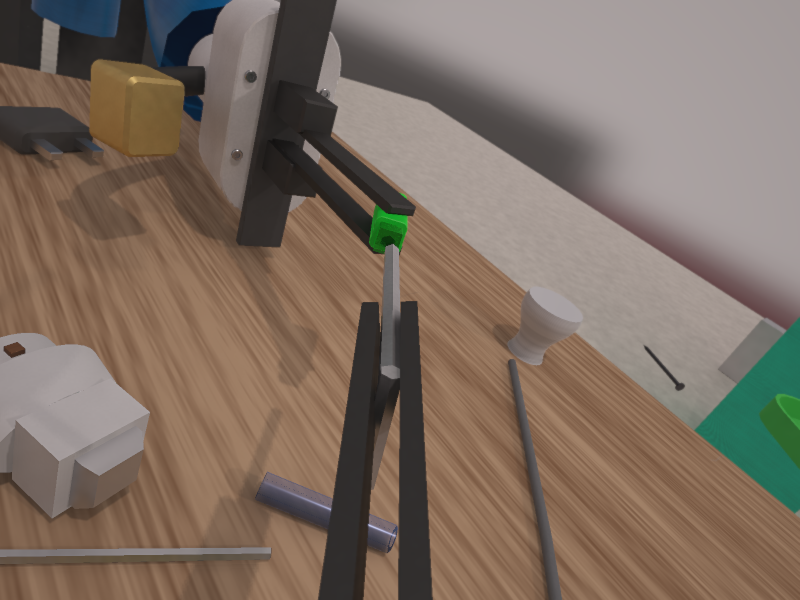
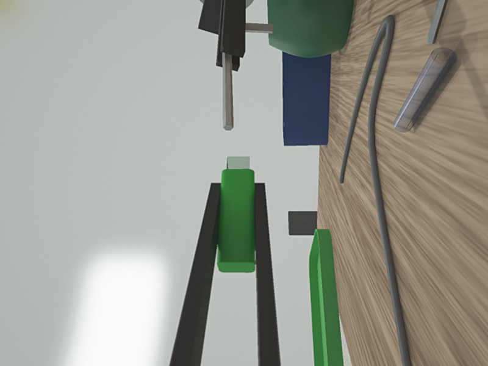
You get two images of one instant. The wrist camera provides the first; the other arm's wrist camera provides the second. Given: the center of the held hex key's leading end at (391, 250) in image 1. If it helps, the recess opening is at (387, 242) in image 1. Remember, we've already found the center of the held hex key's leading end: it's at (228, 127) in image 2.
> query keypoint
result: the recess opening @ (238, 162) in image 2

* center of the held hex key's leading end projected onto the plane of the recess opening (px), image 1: (392, 230)
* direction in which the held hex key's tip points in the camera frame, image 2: [0.04, 0.85, -0.52]
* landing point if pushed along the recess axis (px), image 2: (226, 162)
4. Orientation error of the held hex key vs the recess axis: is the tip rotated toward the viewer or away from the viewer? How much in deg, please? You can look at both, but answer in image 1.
away, 3 degrees
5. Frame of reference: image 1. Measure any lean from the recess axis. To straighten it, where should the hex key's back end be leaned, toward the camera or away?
It should be leaned away from the camera.
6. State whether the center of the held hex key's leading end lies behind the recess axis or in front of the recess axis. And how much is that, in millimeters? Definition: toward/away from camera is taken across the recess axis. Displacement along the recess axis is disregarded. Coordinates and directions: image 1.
in front, 3.9 mm
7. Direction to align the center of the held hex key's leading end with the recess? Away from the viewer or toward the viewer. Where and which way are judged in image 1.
away
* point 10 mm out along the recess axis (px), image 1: (386, 256)
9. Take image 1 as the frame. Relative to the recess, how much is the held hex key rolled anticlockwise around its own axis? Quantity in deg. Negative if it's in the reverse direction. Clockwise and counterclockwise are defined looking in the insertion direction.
5
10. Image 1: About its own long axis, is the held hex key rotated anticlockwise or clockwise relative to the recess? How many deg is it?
anticlockwise, 5 degrees
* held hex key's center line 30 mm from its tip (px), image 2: (227, 72)
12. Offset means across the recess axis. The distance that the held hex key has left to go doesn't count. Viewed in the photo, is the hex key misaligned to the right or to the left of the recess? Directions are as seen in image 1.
Right
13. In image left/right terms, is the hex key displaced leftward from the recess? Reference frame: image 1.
No
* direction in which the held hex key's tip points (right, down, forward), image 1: [-0.01, -0.42, 0.91]
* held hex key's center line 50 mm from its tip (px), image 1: (390, 346)
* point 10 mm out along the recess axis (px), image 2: (239, 139)
